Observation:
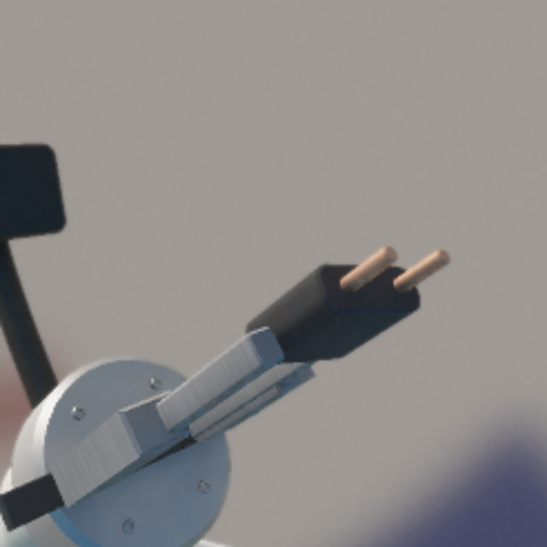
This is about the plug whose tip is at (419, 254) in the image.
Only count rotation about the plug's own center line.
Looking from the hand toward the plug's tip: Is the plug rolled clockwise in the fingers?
no
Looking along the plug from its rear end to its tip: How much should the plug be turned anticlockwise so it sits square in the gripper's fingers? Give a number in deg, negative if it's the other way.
-14
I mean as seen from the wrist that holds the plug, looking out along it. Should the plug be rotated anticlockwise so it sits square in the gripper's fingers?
no
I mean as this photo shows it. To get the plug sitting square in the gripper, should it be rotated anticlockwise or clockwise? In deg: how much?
14° anticlockwise
